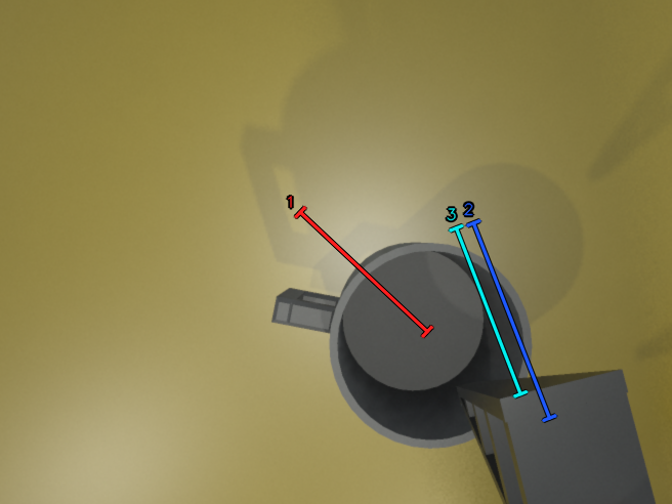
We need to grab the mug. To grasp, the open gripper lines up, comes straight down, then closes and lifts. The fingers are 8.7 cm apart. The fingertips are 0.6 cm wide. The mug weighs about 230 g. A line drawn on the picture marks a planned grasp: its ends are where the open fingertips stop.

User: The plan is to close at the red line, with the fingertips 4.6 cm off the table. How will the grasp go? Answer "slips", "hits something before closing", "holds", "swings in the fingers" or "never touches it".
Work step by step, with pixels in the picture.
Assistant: Open fingertips: (300, 212) and (427, 331)
Way in: clear.
The fingers overlap it by 3.5 cm from their tips.
Width at the pads: 0.3 cm
Once gripped, the pads press on it head-on.
Weight: about 230 g
Center of mass: (407, 324), 3.7 cm horizontally from the middle of where it's gripped
The pads can hold that.
Answer: holds
